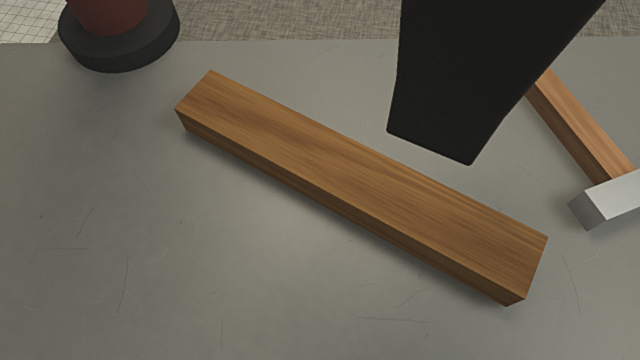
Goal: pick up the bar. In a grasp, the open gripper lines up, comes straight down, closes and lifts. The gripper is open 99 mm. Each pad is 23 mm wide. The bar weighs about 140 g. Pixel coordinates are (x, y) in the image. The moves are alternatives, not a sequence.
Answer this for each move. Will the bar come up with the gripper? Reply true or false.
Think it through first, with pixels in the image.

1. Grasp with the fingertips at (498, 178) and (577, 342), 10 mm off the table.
Way in: clear.
The fingers overlap it by 16 mm from their tips.
They meet a corner or a slope.
That's too steep for friction to hold.
Answer: false

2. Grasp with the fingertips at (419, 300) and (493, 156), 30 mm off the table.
Way in: clear.
Between the pads: nothing. They close 4 mm short of it.
Answer: false

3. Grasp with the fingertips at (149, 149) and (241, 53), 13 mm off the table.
Way in: clear.
The fingers overlap it by 12 mm from their tips.
Width at the pads: 38 mm
Once gripped, the pads press on it head-on.
Weight: about 140 g
Center of mass: (343, 176), 115 mm horizontally from the middle of where it's gripped
The pads can hold that.
Answer: true

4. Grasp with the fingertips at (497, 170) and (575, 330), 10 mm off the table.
Way in: clear.
The fingers overlap it by 15 mm from their tips.
They meet a corner or a slope.
That's too steep for friction to hold.
Answer: false

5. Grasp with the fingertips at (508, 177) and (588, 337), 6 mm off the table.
Way in: clear.
The fingers overlap it by 19 mm from their tips.
They meet a corner or a slope.
That's too steep for friction to hold.
Answer: false

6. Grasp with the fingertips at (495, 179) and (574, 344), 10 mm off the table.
Way in: clear.
The fingers overlap it by 16 mm from their tips.
They meet a corner or a slope.
That's too steep for friction to hold.
Answer: false

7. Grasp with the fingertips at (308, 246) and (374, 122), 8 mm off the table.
Way in: clear.
The fingers overlap it by 17 mm from their tips.
Width at the pads: 40 mm
Once gripped, the pads press on it about 5° from head-on.
Weight: about 140 g
Center of mass: (343, 176), 1 mm horizontally from the middle of where it's gripped
The pads can hold that.
Answer: true

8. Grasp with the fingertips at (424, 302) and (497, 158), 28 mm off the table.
Way in: clear.
Between the pads: nothing. They close 3 mm short of it.
Answer: false
